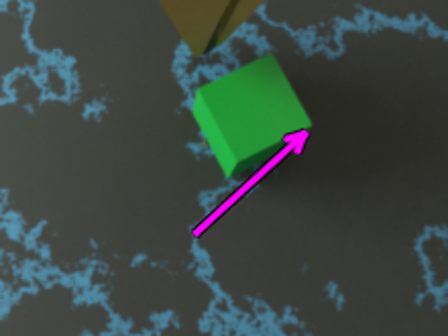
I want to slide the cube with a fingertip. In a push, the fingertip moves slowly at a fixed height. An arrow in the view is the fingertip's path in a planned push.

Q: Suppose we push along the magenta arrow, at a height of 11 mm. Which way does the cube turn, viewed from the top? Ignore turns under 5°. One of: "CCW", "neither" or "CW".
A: CCW
